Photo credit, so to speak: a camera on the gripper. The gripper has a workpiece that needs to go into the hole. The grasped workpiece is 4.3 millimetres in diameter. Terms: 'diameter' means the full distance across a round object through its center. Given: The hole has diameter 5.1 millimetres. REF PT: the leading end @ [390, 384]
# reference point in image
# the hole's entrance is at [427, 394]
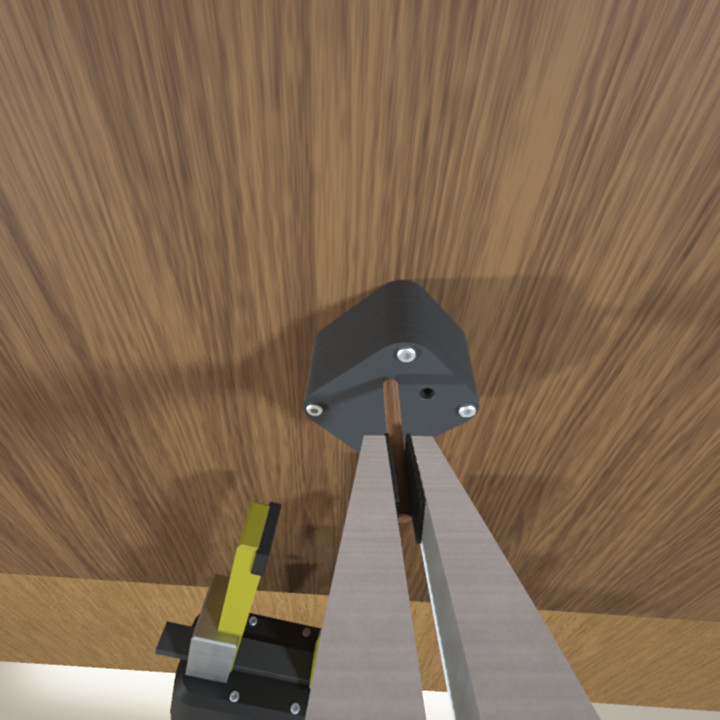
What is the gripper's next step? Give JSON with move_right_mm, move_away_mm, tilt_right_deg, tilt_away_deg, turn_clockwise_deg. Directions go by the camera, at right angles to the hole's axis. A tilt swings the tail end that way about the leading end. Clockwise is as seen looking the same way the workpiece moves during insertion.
{"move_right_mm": 10.9, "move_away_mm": 7.4, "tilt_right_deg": -3, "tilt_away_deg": -1, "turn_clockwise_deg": 0}

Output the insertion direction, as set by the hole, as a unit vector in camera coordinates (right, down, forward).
[0.05, -0.69, 0.73]

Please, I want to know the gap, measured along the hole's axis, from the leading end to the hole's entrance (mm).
2.2 mm

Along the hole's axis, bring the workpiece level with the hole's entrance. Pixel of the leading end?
[390, 379]

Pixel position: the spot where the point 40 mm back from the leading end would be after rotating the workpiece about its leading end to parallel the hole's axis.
[392, 505]

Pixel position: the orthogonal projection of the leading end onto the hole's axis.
[427, 399]
